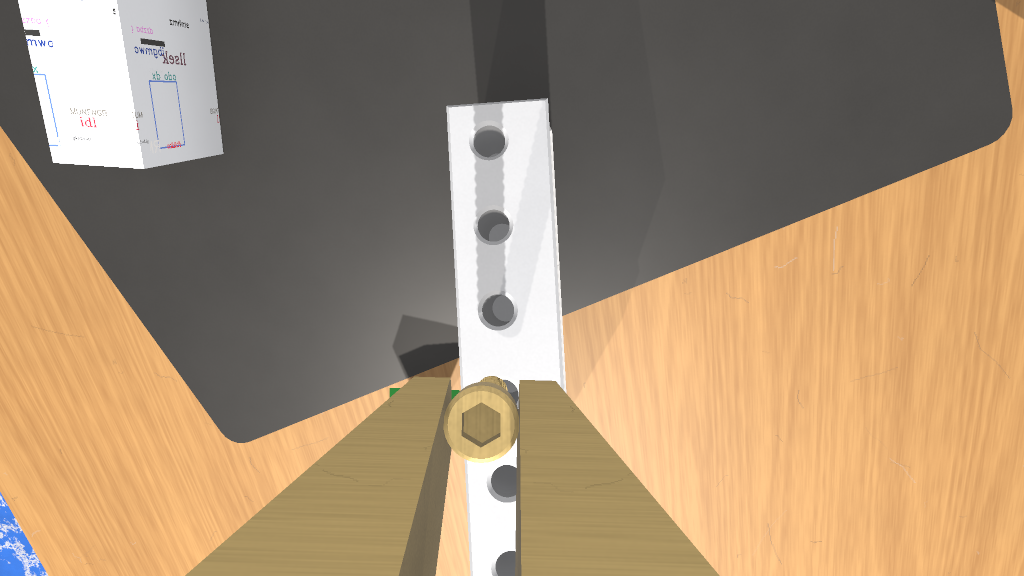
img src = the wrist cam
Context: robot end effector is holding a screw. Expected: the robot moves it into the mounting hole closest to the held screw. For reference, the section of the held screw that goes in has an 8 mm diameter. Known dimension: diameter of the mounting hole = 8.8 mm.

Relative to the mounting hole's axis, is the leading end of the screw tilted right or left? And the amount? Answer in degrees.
4° left

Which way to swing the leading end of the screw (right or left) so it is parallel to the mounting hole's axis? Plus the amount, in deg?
4° right

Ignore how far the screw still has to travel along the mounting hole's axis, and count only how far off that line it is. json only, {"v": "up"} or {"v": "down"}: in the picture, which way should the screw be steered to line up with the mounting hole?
{"v": "down"}

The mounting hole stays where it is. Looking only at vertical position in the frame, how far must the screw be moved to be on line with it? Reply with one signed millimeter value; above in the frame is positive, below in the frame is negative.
-3.0 mm

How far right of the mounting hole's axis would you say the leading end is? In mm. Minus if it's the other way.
-1.9

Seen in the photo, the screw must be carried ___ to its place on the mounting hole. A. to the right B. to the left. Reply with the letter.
A

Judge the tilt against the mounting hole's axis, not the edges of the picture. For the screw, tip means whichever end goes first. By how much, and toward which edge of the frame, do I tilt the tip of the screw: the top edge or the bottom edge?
4° toward the top edge

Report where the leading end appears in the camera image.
(492,391)

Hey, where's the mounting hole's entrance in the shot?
(502,396)

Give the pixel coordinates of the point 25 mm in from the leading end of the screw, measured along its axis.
(487,403)

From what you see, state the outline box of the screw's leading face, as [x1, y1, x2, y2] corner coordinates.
[477, 375, 506, 406]

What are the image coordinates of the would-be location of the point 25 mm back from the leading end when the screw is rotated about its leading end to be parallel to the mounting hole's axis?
(480,411)

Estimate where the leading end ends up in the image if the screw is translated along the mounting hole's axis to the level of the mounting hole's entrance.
(495,385)
